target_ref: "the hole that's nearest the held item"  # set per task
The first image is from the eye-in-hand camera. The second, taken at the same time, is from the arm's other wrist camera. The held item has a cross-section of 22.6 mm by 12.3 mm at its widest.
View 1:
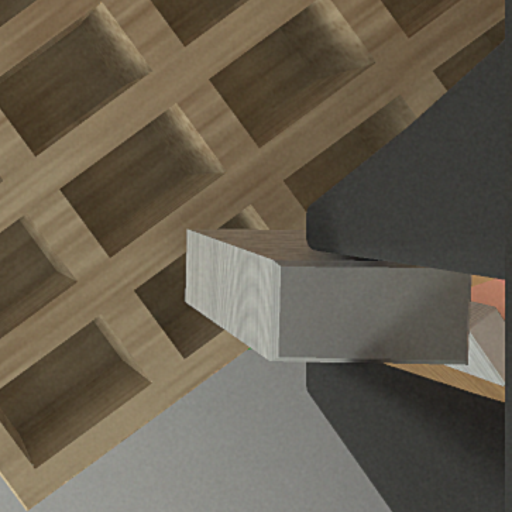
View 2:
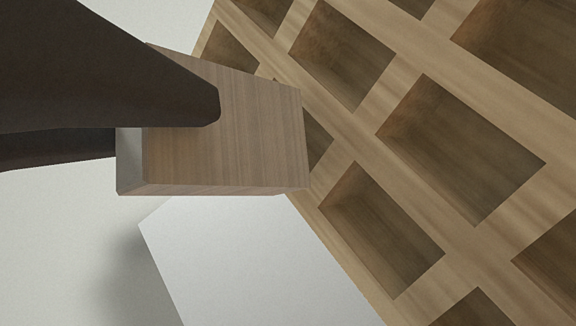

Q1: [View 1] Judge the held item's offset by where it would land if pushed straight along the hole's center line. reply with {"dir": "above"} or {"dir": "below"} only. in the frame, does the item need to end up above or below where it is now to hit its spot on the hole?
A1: {"dir": "below"}
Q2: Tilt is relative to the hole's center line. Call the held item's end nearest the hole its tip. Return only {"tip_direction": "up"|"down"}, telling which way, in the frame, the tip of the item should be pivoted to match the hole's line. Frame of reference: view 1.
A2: {"tip_direction": "down"}
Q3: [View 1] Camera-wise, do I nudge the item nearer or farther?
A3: nearer
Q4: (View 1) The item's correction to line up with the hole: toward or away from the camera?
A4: Toward
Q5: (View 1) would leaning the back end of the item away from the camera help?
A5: yes
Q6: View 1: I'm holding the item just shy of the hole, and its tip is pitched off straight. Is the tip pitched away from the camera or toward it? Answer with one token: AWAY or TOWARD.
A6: AWAY
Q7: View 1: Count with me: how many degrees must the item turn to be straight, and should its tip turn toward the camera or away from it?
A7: 4 degrees, toward the camera.
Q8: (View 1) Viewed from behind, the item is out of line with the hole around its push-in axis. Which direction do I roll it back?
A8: Counterclockwise
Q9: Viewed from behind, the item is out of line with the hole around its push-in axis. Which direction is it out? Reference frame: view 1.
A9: Clockwise
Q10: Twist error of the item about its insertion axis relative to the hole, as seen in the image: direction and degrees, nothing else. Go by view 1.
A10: clockwise 36°
